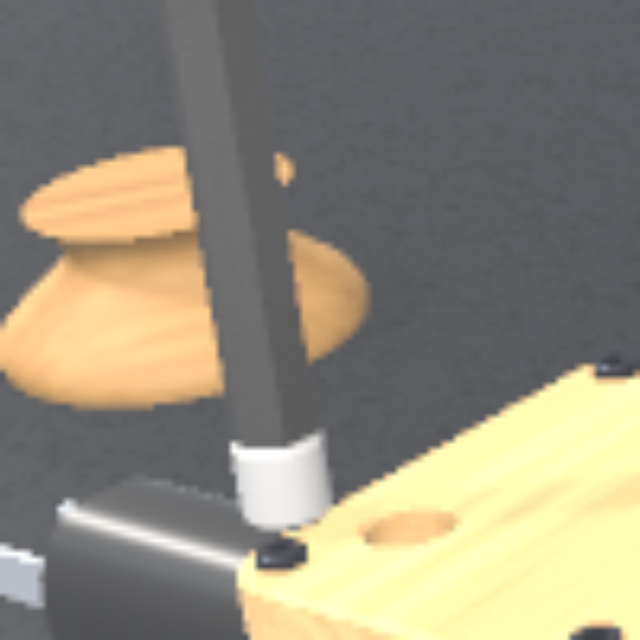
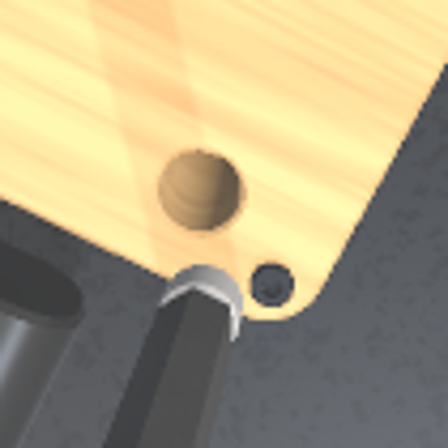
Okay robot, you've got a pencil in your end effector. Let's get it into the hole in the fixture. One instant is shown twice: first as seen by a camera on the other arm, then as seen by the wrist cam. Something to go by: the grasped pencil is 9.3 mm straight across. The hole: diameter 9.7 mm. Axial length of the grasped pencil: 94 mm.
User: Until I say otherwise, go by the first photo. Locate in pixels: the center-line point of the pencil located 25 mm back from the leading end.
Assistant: x=251, y=286
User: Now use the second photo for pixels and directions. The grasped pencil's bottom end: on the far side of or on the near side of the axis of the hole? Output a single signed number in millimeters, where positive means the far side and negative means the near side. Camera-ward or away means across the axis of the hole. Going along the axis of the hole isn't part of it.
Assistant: 12.2
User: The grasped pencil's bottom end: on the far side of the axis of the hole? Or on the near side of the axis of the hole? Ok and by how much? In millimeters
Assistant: 12.2 mm to the far side
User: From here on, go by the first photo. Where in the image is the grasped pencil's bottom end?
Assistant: x=289, y=517
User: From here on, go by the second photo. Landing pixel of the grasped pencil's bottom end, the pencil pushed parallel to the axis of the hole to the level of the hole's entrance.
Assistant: x=204, y=296
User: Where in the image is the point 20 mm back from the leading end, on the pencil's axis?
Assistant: x=185, y=358
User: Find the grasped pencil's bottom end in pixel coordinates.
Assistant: x=204, y=299
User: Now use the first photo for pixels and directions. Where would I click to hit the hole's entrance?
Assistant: x=410, y=523
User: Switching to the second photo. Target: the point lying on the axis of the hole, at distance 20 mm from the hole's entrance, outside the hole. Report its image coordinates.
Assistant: x=185, y=244
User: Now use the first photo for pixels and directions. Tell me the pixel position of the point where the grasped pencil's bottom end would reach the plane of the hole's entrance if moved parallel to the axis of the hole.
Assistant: x=291, y=527
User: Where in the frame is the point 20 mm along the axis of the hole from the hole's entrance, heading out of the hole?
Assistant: x=376, y=341
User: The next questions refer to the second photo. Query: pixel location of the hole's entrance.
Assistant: x=199, y=192
